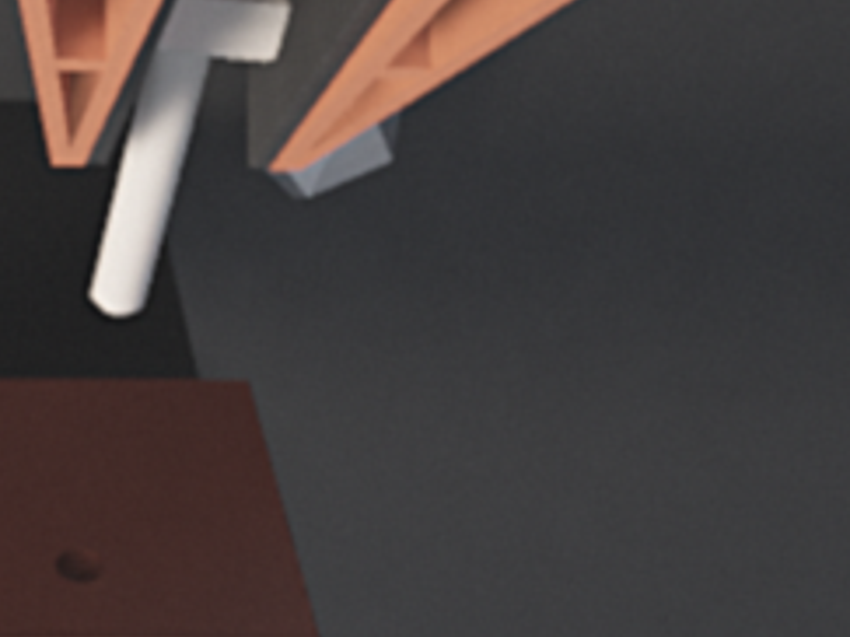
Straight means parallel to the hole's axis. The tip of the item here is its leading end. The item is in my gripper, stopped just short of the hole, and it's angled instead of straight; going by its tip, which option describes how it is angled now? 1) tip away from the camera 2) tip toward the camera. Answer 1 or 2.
1
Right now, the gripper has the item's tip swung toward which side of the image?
Left
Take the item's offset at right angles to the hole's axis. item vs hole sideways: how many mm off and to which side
0.8 mm, right
